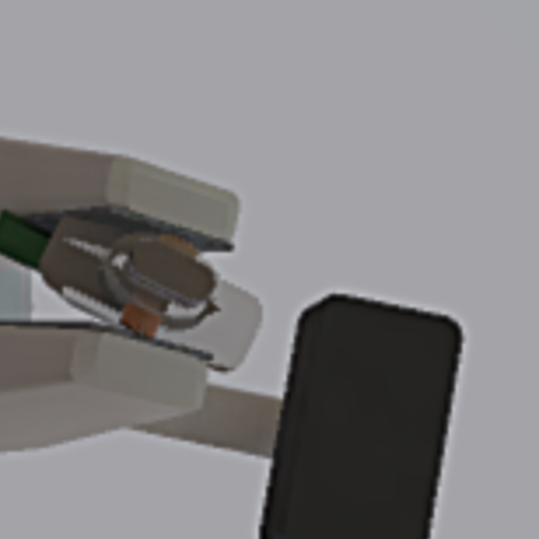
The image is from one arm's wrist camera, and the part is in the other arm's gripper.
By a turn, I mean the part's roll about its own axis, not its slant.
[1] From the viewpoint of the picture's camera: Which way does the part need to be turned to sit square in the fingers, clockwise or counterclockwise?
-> counterclockwise
